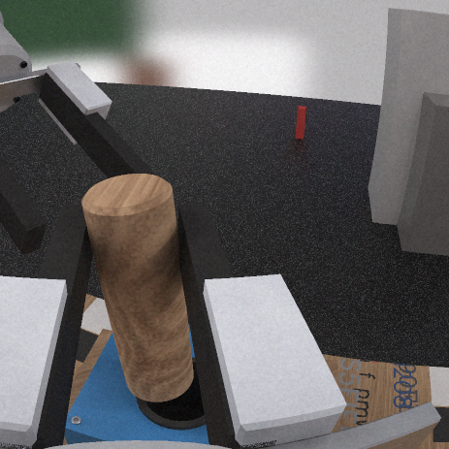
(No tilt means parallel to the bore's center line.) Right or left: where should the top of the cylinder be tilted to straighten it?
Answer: right
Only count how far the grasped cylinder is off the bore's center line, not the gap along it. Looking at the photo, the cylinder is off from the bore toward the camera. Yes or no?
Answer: No
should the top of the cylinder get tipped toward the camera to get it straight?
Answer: yes
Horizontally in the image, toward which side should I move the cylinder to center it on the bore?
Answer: The right.
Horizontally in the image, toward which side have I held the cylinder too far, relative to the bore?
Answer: The left.
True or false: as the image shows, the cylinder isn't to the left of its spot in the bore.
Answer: False
